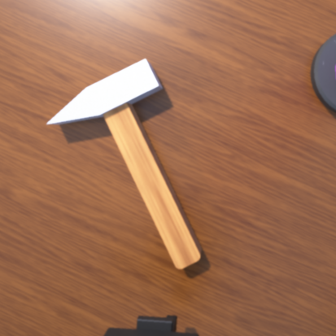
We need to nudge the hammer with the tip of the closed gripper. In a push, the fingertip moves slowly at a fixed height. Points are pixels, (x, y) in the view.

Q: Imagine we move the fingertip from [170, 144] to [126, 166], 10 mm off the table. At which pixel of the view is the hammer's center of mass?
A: [117, 102]

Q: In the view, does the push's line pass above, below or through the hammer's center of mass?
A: Below it

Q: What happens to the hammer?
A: It slides, and turns clockwise by about 25° (seen from above).
